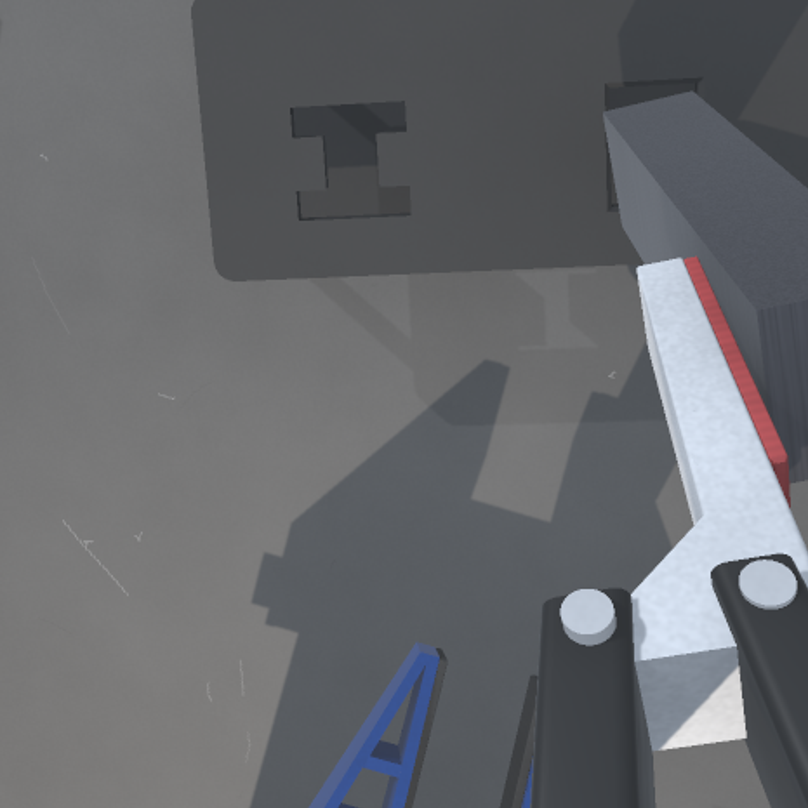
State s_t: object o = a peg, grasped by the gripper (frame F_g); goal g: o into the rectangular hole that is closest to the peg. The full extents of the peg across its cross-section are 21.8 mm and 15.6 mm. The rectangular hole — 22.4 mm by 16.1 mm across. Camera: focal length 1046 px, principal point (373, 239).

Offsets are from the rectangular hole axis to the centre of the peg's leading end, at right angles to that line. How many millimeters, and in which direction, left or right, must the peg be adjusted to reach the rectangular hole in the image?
2 mm, right
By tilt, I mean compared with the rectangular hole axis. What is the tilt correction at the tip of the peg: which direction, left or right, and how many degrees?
Right, 4°
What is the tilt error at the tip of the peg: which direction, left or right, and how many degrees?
Left, 4°
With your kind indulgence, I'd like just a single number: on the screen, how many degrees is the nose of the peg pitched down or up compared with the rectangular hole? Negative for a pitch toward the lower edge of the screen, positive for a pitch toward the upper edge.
+11°
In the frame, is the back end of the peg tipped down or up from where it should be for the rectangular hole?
down
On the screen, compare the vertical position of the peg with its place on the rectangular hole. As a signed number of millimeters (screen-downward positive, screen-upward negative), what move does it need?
-1 mm
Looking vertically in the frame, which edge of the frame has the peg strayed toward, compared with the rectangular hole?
The bottom edge
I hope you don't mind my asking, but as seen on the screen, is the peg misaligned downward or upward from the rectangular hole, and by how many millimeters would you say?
Downward, 1 mm
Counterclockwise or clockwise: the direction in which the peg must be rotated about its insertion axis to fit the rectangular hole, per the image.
clockwise
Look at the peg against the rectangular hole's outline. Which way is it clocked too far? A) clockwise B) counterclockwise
B
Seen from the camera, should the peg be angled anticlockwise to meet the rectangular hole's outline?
No
